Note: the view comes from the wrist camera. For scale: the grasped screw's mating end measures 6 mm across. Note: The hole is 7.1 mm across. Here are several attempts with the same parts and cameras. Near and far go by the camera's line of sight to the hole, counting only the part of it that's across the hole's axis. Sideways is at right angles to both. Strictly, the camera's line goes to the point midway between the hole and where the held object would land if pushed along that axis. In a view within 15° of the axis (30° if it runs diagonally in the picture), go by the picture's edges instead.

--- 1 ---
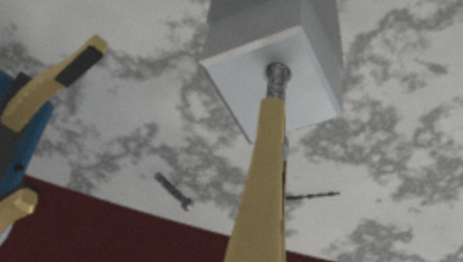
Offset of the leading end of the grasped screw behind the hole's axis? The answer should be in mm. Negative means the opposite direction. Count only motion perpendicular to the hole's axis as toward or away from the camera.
-1.5
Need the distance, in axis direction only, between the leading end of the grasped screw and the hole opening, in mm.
0.2 mm

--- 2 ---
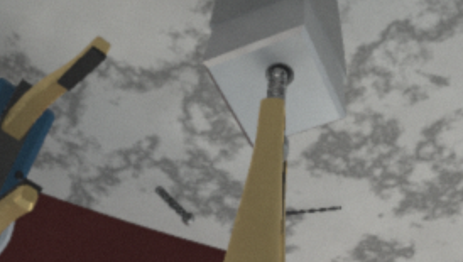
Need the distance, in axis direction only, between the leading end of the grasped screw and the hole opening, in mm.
0.1 mm

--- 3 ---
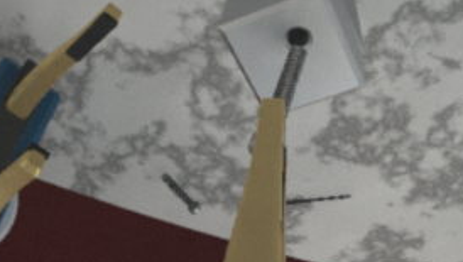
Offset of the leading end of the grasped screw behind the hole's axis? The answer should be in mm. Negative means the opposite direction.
2.4
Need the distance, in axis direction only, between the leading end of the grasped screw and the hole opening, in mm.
3.5 mm

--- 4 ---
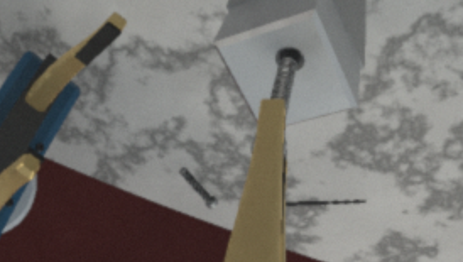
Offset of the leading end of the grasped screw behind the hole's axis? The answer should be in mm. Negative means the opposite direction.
1.4
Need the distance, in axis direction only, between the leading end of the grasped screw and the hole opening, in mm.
0.7 mm

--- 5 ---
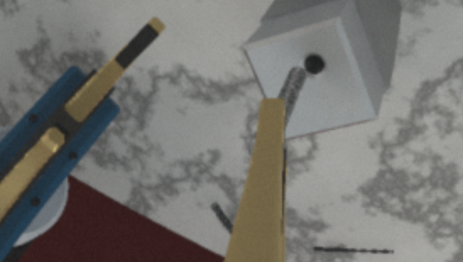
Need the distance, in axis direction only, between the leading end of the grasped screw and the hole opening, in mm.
7.6 mm

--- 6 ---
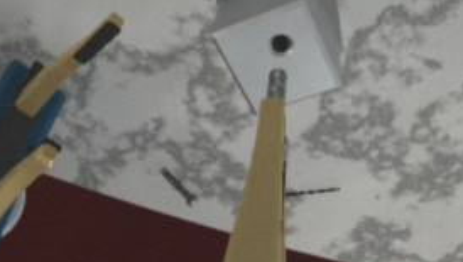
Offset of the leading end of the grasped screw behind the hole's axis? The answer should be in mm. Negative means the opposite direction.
0.0
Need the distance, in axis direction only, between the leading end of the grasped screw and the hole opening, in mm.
19.7 mm

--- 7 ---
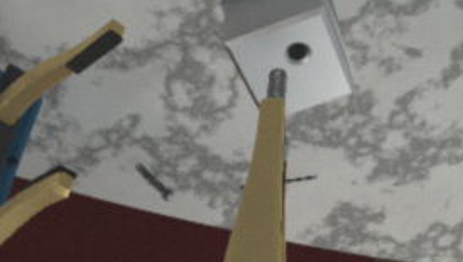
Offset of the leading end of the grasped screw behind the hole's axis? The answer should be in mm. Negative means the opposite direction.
-0.7
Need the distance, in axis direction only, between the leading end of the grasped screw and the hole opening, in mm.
12.1 mm
